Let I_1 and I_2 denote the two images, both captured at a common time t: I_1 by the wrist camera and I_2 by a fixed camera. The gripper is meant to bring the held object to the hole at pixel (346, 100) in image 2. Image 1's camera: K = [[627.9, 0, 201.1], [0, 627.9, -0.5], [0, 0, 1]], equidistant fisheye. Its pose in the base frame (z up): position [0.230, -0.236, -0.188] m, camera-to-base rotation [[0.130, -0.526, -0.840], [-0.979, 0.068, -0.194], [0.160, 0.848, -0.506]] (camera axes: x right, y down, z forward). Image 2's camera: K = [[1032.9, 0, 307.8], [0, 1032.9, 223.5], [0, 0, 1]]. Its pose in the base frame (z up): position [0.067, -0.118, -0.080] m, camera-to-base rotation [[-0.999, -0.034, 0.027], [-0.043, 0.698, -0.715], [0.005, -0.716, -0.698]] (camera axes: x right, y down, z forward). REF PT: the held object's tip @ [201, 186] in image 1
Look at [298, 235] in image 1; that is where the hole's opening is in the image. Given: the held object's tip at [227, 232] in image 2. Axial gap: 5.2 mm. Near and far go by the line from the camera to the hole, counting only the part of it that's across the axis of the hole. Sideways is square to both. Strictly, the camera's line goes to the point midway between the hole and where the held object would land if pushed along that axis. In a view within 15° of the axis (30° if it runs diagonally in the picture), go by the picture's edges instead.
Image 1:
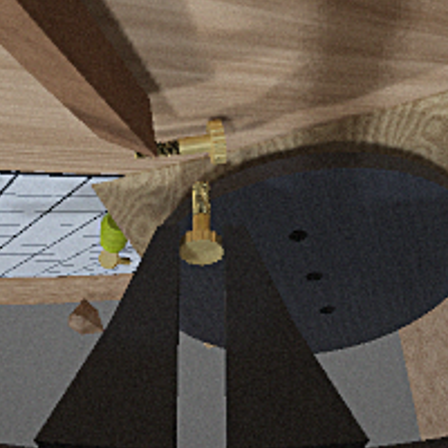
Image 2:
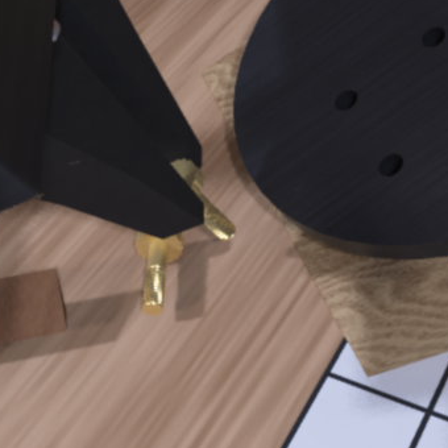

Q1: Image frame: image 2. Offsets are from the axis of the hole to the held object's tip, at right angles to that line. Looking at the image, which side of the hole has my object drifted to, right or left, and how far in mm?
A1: Left, 35 mm

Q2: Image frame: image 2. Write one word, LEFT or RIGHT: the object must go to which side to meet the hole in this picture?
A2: RIGHT

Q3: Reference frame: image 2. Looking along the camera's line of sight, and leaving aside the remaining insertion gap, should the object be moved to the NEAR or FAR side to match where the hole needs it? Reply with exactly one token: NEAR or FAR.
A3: FAR

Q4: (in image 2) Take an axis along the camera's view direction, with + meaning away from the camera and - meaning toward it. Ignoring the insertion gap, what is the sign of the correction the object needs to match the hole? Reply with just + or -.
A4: +
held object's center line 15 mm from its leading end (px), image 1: [201, 237]
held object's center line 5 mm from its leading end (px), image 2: [214, 219]
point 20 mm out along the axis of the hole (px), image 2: [301, 39]
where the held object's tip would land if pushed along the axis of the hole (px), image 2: [241, 245]
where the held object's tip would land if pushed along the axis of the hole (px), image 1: [201, 170]
